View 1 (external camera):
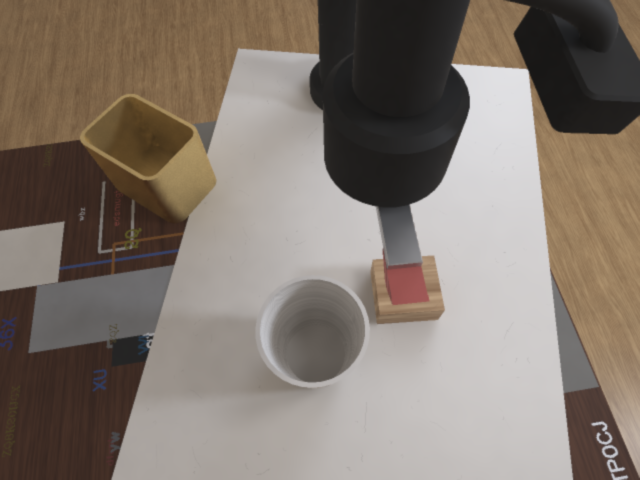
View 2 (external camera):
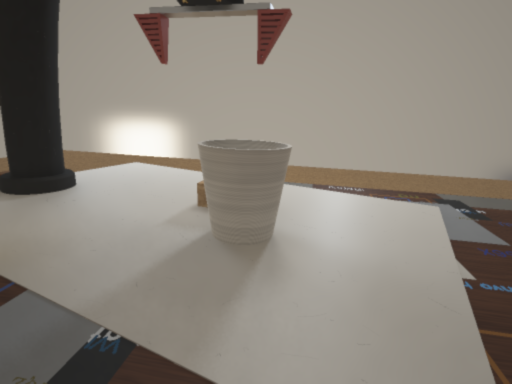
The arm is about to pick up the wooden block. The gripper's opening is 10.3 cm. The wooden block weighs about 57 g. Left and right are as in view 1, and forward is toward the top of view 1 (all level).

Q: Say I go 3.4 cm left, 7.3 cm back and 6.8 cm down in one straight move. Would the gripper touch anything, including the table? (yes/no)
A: no
